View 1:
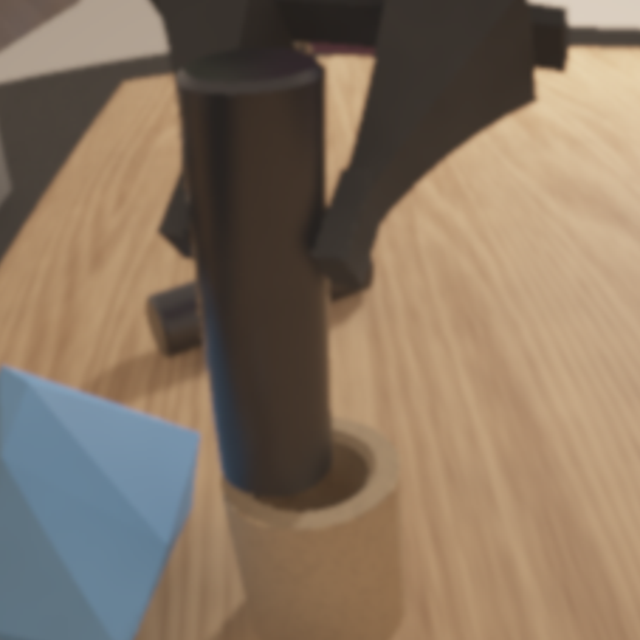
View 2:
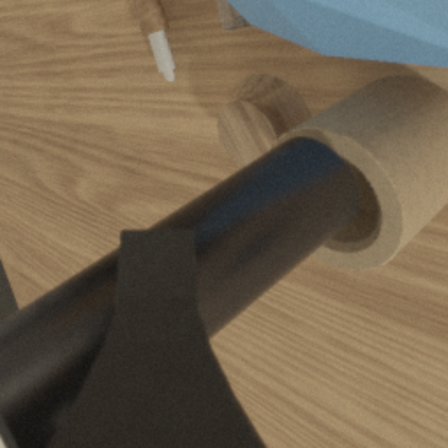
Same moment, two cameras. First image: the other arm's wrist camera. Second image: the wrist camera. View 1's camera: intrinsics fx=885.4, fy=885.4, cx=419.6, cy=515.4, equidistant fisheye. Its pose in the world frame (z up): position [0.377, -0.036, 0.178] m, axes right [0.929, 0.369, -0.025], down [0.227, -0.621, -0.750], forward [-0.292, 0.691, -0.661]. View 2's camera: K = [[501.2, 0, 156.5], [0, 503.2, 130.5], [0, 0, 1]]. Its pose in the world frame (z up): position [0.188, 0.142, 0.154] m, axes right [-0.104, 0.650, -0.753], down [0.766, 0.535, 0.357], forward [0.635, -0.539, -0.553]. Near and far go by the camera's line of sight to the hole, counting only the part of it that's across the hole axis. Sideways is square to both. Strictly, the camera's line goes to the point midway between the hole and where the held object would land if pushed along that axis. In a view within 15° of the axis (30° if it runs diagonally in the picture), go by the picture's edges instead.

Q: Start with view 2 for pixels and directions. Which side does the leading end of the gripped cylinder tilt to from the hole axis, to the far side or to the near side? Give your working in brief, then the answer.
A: If it were straight, the gripped cylinder would be seen about 44° from end-on
It's seen about 49° from end-on
Its tail end leans 49 - 44 = 5° to the far side, so its leading end points to the near side
So: Near side
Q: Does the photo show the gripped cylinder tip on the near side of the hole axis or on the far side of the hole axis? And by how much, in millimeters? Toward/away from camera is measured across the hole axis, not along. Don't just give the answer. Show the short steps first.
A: View 2: leading end at (318, 179), hole at (326, 200)
View 1: leading end at (276, 463), hole at (309, 468)
Let g be the gap along the axis, d the offset away from view 2's camera, and s the offset downward in view 2
s ≈ -5.8 mm
In view 2 it looks -2.0 mm out along the axis: 0.7 g + 0.71 d + 0.02 s = -2.0
In view 1 it looks 2.2 mm out along the axis: 0.79 g - 0.49 d + 0.37 s = 2.2
Solving: g = 2.4 mm, d = -5.0 mm
So: Near side, 5.0 mm
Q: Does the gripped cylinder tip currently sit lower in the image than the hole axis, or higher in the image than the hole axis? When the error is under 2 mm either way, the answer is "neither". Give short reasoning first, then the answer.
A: Leading end at (318, 179), hole at (326, 200)
Gap along the axis ≈ 2.4 mm
Pushed straight in, it lands at (322, 175)
Its miss has a component of 21.6 px toward the top of the picture
Scale that way ≈ 3.75 px/mm
Offset = 21.6 / 3.75 = 5.8 mm
So: Higher
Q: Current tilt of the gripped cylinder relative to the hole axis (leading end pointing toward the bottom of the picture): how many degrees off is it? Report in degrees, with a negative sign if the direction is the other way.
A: 0
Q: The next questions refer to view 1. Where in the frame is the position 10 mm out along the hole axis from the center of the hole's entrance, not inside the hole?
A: (305, 434)
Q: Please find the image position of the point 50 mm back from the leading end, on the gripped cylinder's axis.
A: (262, 279)
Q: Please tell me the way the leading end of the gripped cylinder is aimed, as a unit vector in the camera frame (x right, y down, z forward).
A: [-0.04, 0.71, 0.70]
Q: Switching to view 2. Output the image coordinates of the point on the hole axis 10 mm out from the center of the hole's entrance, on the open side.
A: (305, 216)
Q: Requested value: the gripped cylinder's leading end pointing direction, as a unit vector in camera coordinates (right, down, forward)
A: [0.78, -0.40, 0.49]
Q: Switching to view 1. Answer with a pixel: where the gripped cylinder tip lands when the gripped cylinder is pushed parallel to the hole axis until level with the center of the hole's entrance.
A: (277, 471)
